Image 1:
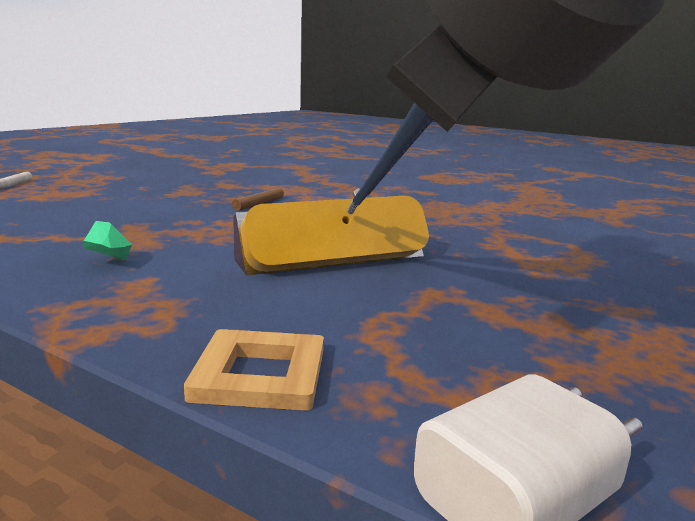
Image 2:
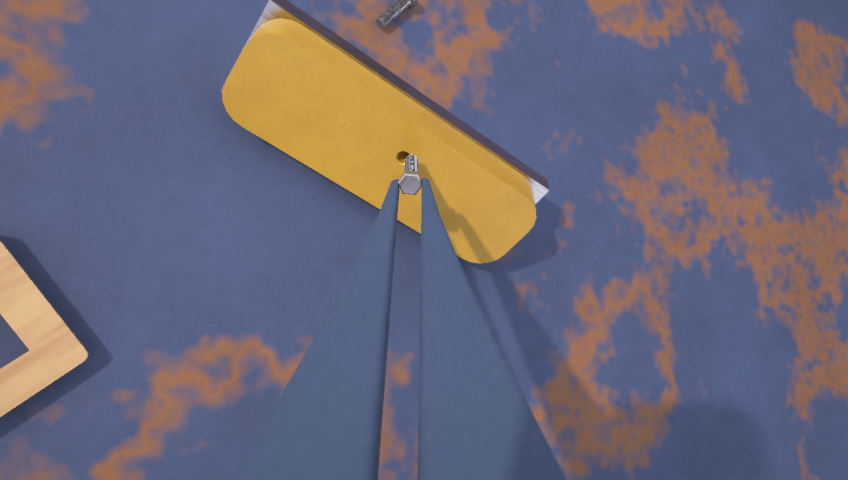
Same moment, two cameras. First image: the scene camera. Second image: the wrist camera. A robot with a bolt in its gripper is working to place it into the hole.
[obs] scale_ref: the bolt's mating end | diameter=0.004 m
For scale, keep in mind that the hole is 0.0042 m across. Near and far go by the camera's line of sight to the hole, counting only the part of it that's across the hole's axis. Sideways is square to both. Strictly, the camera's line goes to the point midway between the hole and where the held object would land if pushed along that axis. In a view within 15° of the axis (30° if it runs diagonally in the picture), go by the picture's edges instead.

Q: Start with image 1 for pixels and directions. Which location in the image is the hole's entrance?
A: (346, 220)

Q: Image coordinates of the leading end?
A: (350, 211)

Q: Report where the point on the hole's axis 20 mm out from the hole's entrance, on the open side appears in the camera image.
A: (360, 206)

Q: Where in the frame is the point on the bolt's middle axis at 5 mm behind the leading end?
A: (352, 206)

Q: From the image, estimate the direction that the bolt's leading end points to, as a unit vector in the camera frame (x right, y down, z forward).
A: [-0.27, 0.42, 0.86]

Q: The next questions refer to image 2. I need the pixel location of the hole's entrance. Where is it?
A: (403, 158)

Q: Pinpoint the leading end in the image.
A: (411, 160)

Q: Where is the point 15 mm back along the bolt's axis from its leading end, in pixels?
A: (410, 179)

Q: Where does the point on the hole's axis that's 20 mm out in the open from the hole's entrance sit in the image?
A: (397, 193)

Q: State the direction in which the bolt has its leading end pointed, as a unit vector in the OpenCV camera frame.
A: [0.01, -0.48, 0.88]

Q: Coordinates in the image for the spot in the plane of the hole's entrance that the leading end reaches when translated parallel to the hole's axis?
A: (412, 153)

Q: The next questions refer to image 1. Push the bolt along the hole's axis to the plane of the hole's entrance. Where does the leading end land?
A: (347, 214)

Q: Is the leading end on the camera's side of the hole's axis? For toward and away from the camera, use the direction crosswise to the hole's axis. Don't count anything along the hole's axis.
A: no

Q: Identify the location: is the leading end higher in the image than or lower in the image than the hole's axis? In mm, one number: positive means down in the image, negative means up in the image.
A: -1.9
